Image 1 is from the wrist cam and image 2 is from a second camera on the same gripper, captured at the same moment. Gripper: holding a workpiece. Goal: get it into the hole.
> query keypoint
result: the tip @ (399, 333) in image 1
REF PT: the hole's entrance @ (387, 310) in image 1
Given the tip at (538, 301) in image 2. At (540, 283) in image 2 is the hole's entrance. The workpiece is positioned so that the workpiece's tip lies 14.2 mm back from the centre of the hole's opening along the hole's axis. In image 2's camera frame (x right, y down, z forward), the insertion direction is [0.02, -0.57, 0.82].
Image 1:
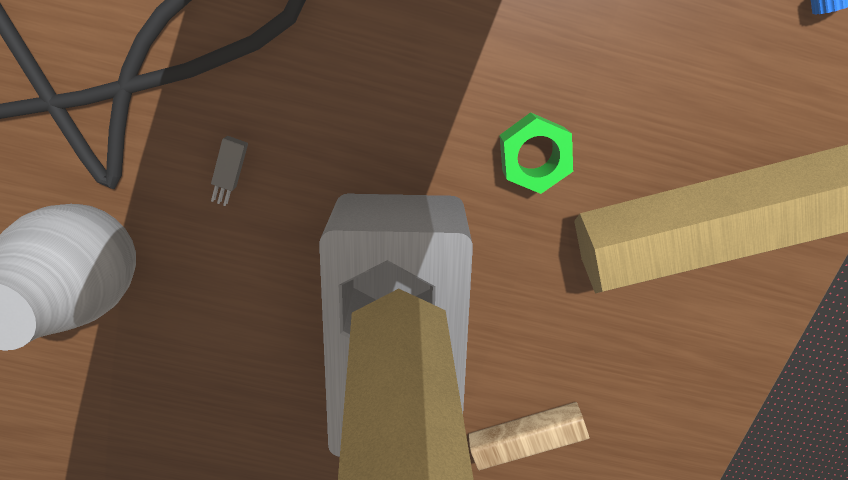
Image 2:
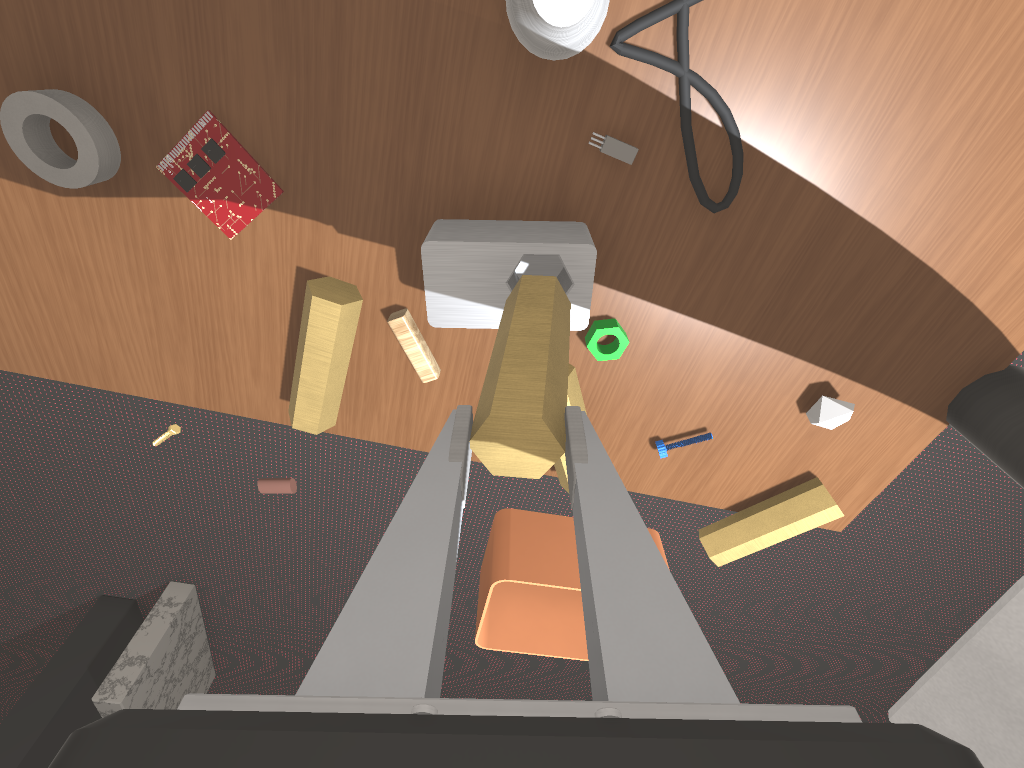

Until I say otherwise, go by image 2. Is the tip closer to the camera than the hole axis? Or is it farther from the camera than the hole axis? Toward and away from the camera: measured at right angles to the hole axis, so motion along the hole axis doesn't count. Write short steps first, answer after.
Image 2: tip at (538, 301), hole at (540, 283)
Image 1: tip at (399, 333), hole at (387, 310)
Let g be the gap along the axis, d the offset away from image 2's camera, and s the offset to the right in image 2
s ≈ -1.7 mm
In image 2 it looks 9.7 mm out along the axis: 0.38 g + 0.92 d + 0.01 s = 9.7
In image 1 it looks 7.4 mm out along the axis: 0.48 g - 0.18 d - 0.86 s = 7.4
Solving: g = 14.1 mm, d = 4.7 mm
So: farther
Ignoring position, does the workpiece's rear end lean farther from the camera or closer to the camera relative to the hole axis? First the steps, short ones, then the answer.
Tip at (538, 301)
50 mm back along its center line: (530, 351)
If it were straight, that would be at (541, 346)
The difference has a component of 4.1 px farther from the camera
At about 1.83 px/mm, that's 4.1 / 1.83 = 2.2 mm
Its rear end leans asin(2.2 / 50) = 3° that way, so its tip points closer to the camera
So: farther
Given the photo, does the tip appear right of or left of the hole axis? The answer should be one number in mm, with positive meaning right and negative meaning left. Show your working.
Tip at (538, 301), hole at (540, 283)
Gap along the axis ≈ 14.2 mm
Pushed straight in, it lands at (537, 291)
Its miss has a component of 3.0 px left
Scale that way ≈ 1.72 px/mm
Offset = 3.0 / 1.72 = 1.7 mm
So: -1.7
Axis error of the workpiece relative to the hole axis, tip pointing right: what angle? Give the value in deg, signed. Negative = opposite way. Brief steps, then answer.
Tip at (538, 301)
50 mm back along its center line: (530, 351)
If it were straight, that would be at (541, 346)
The difference has a component of 11.1 px left
At about 2.11 px/mm, that's 11.1 / 2.11 = 5.3 mm
Its rear end leans asin(5.3 / 50) = 6° that way, so its tip points right
So: +6
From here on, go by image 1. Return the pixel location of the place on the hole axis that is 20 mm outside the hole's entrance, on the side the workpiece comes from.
(384, 339)
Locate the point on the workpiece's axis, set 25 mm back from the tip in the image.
(401, 382)
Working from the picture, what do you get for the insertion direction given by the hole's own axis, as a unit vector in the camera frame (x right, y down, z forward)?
[-0.01, -0.37, 0.93]
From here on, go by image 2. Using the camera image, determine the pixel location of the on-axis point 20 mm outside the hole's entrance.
(541, 298)
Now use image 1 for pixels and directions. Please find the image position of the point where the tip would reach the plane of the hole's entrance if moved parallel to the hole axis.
(400, 313)
